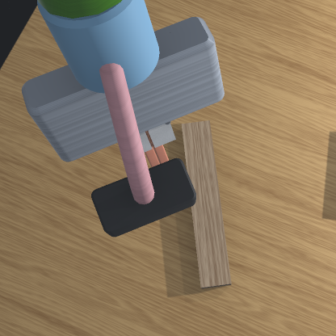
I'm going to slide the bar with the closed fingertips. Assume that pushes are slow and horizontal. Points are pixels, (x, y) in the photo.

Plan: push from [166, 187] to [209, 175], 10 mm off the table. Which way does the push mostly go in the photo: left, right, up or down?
right

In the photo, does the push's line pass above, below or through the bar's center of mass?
Above it

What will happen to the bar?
It slides, and turns clockwise by about 20° (seen from above).
